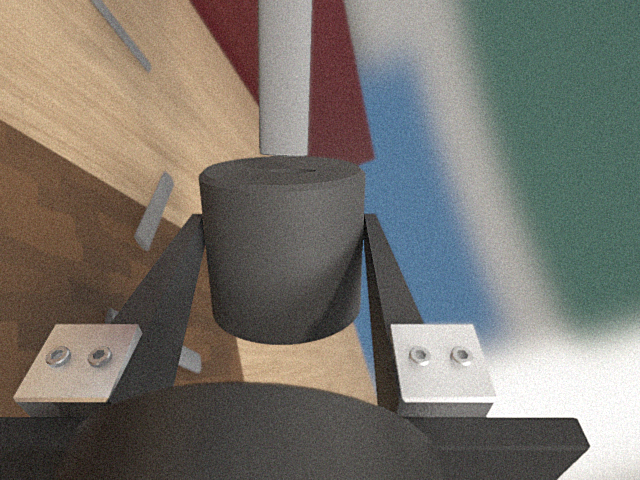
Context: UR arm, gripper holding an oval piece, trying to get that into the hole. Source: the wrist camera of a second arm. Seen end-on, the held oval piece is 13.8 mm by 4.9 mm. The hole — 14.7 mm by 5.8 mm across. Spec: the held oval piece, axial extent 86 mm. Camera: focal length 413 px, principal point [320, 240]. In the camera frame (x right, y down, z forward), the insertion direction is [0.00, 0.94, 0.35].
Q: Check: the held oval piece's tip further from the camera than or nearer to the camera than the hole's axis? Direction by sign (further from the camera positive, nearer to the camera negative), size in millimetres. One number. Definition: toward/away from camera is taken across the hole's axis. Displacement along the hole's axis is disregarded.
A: -4.1
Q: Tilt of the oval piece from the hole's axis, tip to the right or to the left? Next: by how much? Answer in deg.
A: Left, 2°
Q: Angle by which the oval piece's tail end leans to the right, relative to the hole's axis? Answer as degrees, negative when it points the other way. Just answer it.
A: 2
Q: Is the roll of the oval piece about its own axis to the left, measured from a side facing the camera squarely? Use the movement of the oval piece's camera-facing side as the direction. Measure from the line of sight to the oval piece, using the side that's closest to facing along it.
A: Yes
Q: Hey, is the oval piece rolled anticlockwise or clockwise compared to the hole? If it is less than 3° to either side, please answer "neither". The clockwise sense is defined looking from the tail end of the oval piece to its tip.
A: neither
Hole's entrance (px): [291, 170]
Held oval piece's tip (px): [283, 155]
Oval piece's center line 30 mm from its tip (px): [284, 39]
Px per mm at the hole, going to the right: 3.3
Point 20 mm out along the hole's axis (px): [290, 100]
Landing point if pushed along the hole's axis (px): [283, 173]
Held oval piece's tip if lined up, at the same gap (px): [291, 152]
